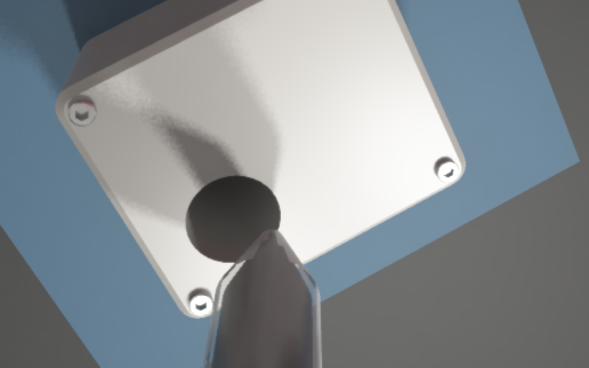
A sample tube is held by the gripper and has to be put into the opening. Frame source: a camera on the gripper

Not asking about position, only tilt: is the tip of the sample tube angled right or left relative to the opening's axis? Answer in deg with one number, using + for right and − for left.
12
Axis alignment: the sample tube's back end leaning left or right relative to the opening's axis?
Left
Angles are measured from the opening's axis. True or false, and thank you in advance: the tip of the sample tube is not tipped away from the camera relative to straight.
True
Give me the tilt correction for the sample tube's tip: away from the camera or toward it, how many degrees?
Away from the camera, 6°
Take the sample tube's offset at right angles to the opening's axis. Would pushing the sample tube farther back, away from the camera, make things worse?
Yes
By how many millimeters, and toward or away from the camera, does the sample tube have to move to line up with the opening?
2.0 mm toward the camera.
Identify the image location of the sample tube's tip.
(271, 238)
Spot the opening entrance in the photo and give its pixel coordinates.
(233, 219)
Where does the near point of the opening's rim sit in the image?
(224, 177)
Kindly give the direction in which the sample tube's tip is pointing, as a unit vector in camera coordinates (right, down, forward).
[0.00, -0.35, 0.94]
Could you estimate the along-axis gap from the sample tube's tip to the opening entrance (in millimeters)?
8.1 mm
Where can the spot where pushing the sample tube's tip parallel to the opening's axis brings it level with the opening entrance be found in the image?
(267, 219)
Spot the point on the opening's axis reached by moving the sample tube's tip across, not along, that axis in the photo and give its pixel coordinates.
(236, 239)
